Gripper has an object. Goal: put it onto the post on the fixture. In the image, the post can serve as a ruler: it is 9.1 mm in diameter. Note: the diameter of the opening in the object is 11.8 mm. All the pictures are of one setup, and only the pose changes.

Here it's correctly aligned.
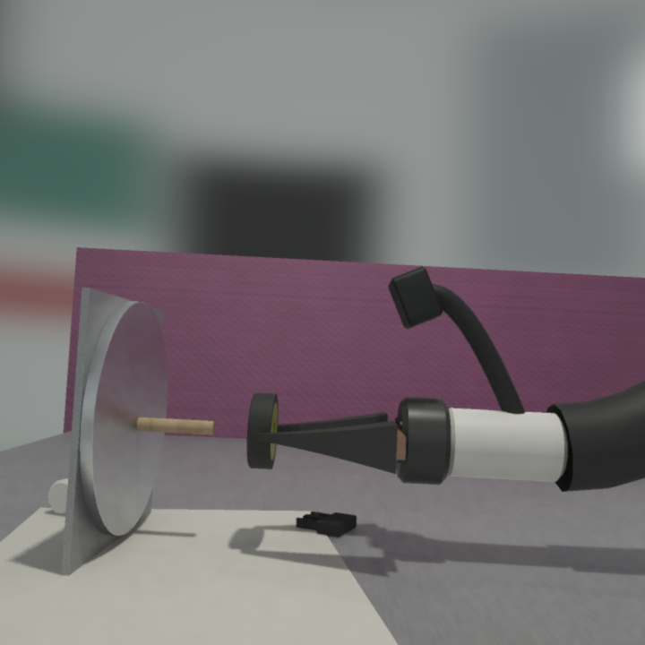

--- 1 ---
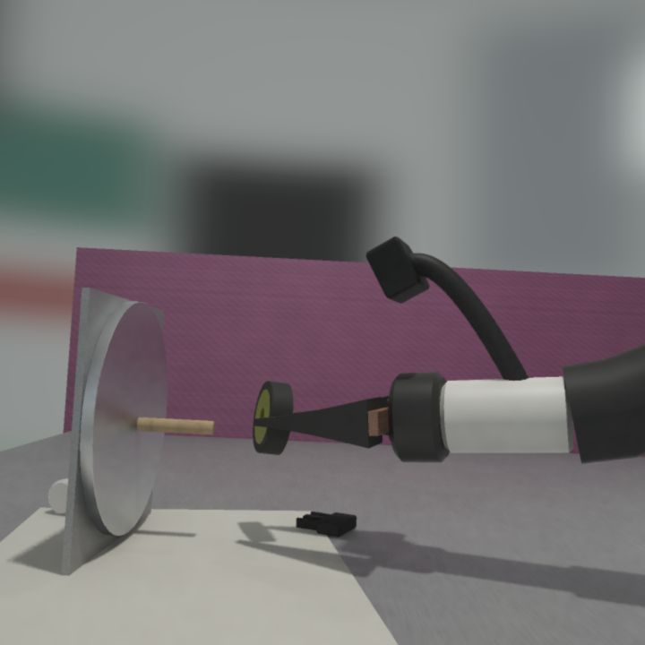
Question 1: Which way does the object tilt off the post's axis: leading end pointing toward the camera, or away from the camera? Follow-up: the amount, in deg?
Toward, 21 degrees
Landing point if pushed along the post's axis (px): (218, 414)
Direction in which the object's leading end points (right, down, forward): [-0.94, -0.17, -0.31]

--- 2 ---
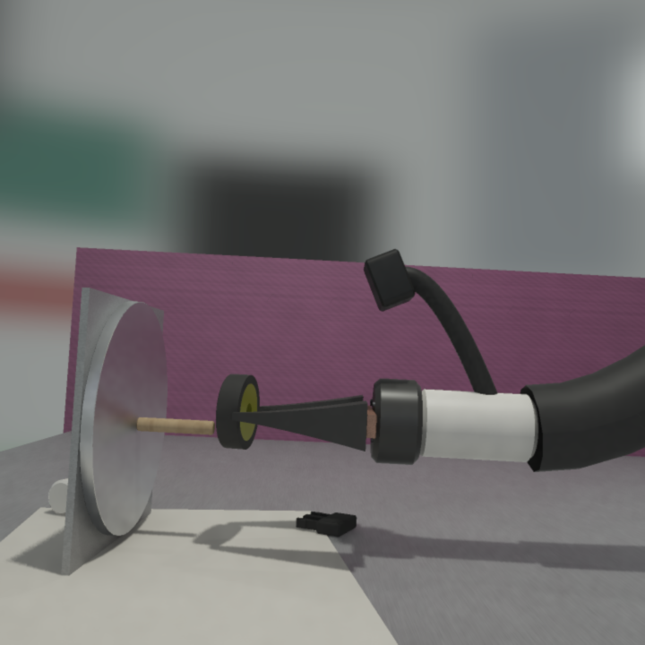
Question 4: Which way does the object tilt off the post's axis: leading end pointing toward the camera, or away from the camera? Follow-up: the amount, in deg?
Away, 9 degrees
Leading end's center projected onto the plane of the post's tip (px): (216, 410)
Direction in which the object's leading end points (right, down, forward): [-0.98, -0.04, 0.20]

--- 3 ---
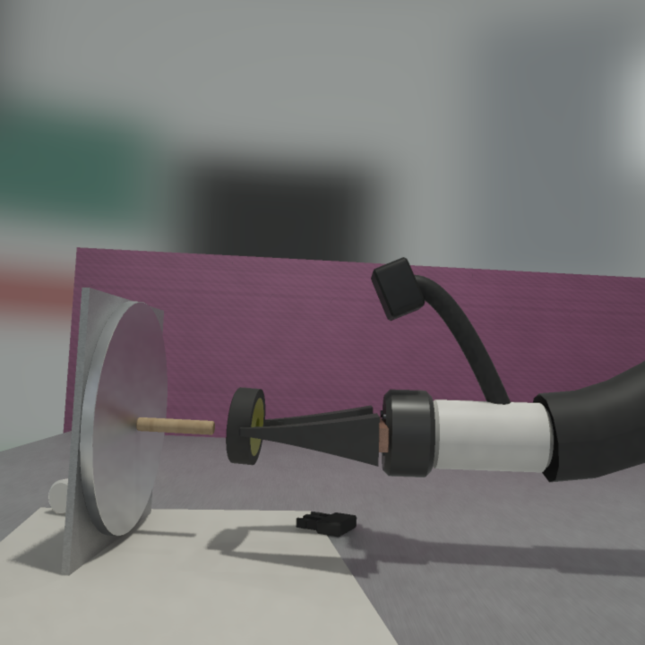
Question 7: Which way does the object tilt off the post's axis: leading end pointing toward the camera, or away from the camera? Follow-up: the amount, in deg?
Away, 4 degrees
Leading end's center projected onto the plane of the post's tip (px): (212, 423)
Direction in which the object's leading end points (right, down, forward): [-0.99, -0.07, 0.12]

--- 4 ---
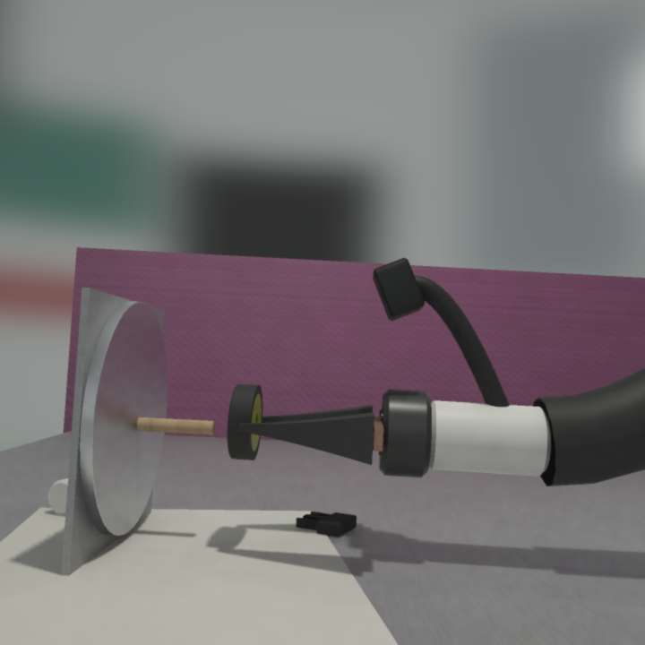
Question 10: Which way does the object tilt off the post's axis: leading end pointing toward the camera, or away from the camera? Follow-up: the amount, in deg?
Away, 2 degrees
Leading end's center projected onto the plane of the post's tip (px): (214, 419)
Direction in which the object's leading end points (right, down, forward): [-1.00, -0.05, 0.07]

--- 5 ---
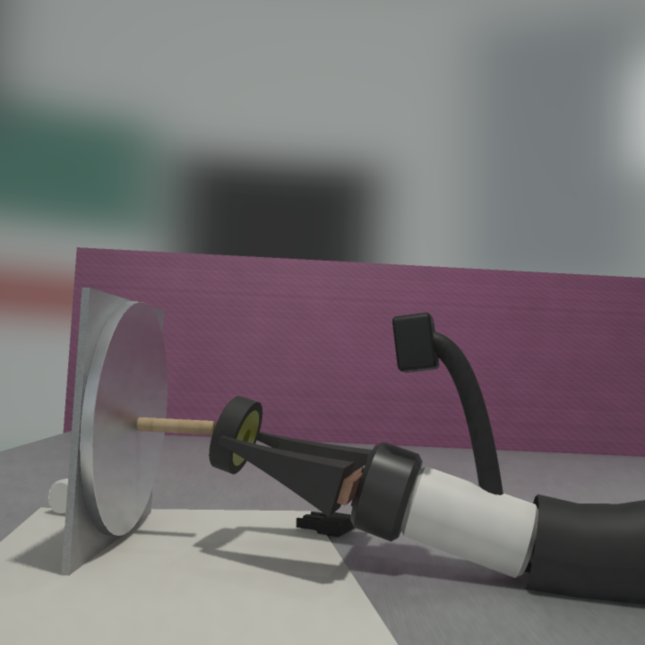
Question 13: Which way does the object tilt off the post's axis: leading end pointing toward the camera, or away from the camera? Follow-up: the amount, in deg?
Away, 10 degrees
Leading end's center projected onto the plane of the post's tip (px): (213, 430)
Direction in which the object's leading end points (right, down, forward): [-0.93, -0.28, 0.25]

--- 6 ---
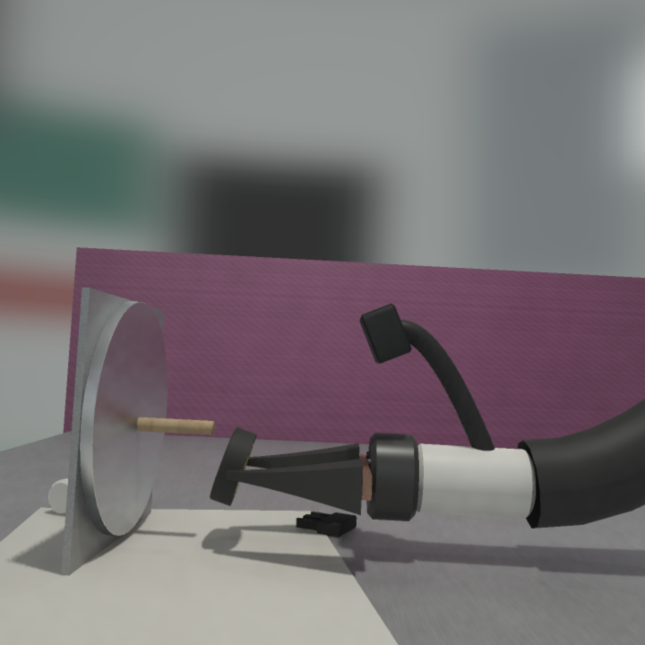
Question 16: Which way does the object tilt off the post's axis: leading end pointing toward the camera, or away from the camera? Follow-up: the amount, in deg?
Toward, 6 degrees
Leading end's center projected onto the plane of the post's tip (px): (211, 461)
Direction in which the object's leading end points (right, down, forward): [-0.94, -0.34, -0.01]

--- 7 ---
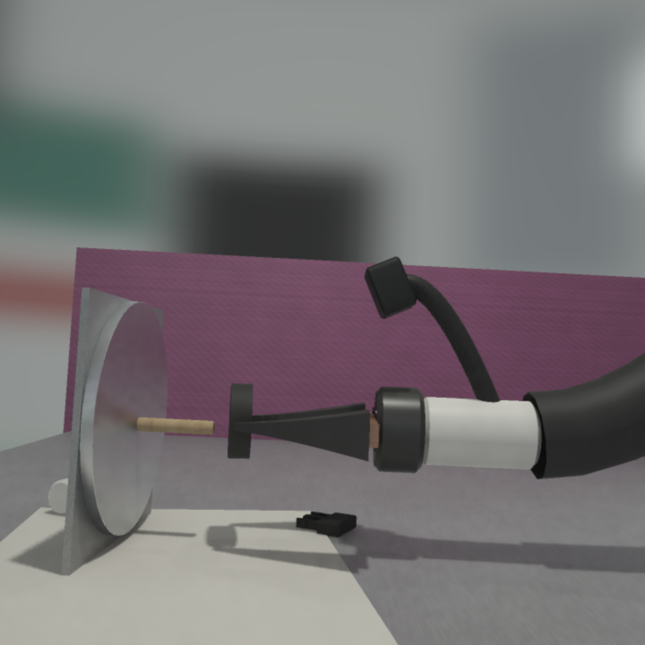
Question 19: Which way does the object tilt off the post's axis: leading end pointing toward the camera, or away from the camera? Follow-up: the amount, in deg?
Toward, 9 degrees
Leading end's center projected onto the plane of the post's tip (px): (214, 419)
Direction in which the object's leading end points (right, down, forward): [-0.99, -0.05, -0.13]
